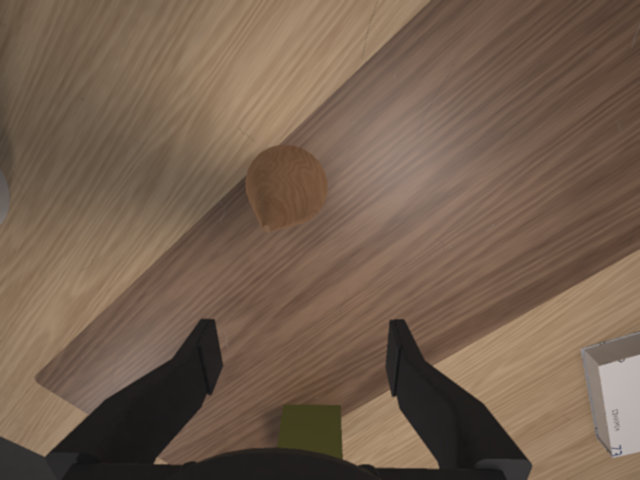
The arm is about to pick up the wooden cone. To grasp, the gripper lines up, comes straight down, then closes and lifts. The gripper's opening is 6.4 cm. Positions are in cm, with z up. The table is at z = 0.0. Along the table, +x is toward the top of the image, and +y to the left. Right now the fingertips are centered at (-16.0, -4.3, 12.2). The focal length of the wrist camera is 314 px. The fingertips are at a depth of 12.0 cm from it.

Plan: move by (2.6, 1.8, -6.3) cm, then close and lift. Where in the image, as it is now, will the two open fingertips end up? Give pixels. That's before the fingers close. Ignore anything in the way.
(216, 222) and (336, 222)

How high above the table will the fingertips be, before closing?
6.0 cm

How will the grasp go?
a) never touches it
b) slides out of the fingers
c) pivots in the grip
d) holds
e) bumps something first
d
